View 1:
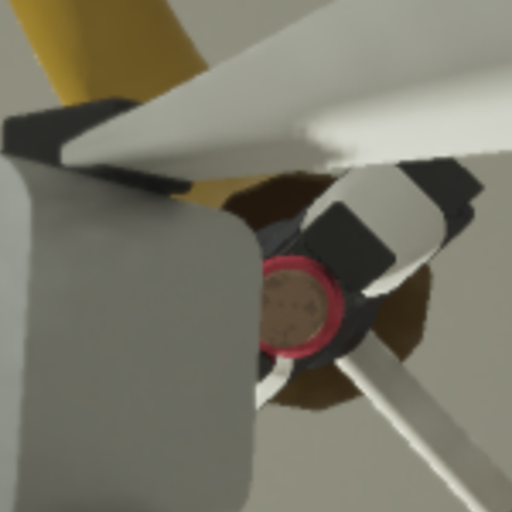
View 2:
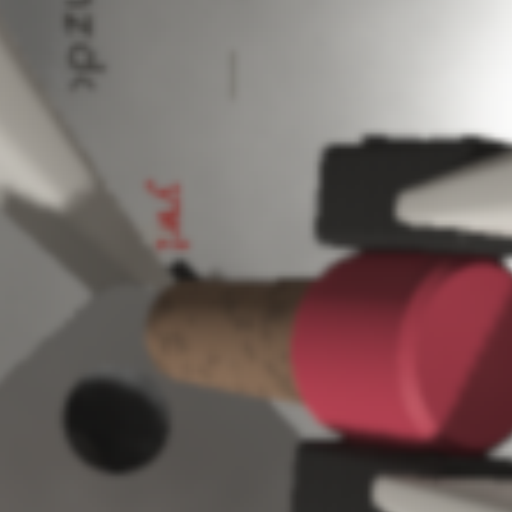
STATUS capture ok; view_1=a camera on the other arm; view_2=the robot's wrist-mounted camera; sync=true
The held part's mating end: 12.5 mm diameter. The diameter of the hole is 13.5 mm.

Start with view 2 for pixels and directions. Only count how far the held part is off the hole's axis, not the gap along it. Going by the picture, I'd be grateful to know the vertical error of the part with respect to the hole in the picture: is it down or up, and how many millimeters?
Up, 4.7 mm
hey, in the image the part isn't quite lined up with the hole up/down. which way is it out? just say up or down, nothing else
up
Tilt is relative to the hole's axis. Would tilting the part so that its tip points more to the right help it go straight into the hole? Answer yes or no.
yes
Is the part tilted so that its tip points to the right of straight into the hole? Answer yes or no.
no
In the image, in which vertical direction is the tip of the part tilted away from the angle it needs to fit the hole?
Up
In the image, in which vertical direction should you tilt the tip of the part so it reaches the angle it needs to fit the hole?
Down
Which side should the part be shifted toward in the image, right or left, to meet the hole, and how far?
Left, 1.9 mm
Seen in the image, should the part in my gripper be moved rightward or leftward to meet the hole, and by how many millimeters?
Leftward, 1.9 mm
